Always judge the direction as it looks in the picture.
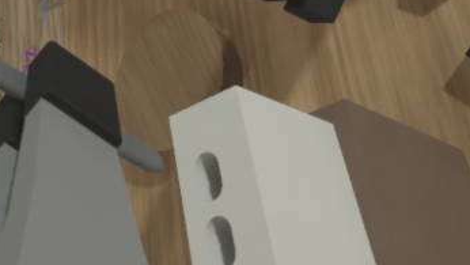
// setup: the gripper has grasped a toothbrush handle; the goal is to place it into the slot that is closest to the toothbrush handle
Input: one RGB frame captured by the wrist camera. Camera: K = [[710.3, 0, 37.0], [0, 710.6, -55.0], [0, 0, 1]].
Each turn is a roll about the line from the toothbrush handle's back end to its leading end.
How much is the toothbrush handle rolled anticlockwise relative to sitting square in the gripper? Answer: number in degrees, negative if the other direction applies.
-11.1
